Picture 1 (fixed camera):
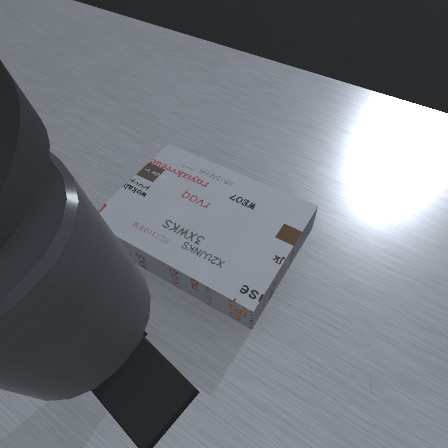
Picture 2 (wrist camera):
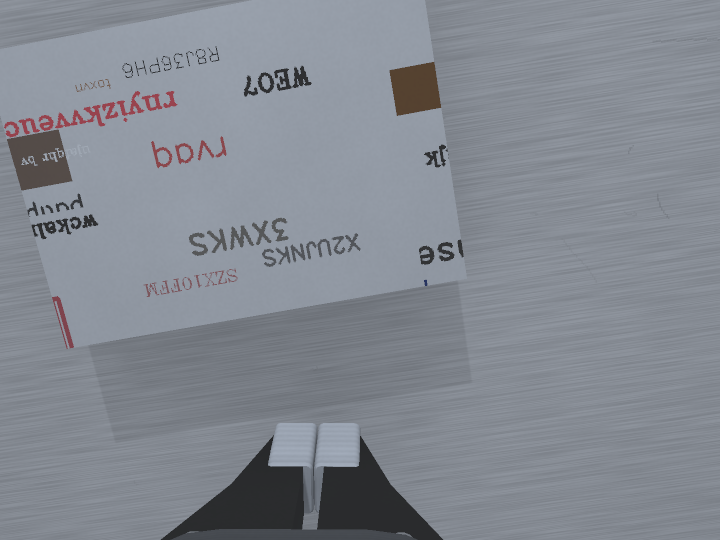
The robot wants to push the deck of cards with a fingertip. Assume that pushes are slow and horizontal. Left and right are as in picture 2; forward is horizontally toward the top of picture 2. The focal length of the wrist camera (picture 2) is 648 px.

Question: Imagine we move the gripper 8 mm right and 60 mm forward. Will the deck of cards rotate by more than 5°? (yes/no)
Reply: yes
